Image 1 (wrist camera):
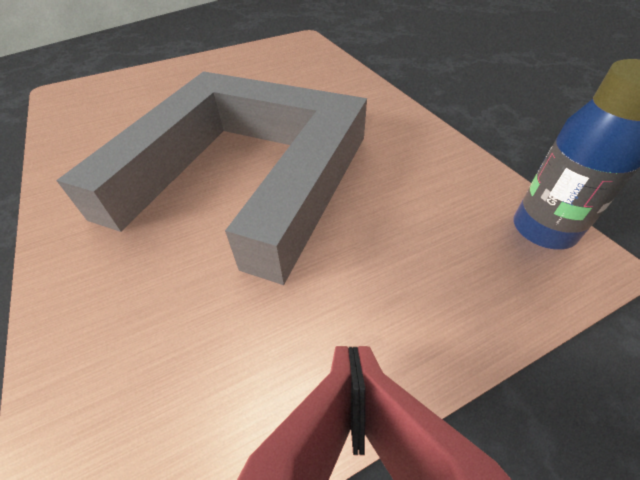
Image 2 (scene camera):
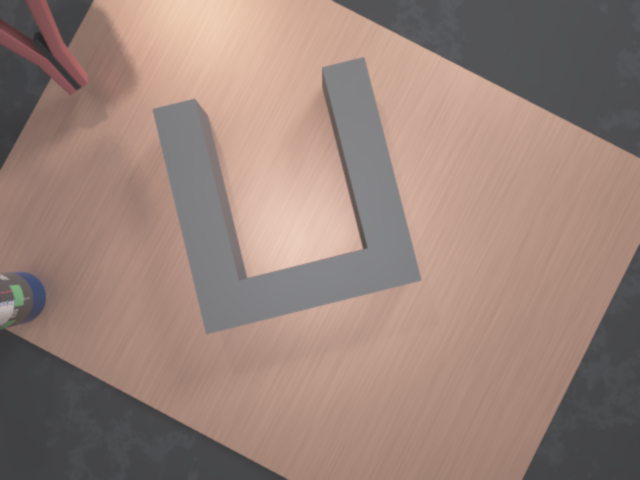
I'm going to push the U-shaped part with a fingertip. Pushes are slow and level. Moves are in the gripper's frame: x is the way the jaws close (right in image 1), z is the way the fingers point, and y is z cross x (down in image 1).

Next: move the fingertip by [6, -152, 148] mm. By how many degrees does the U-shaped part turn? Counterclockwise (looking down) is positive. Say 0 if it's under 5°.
11
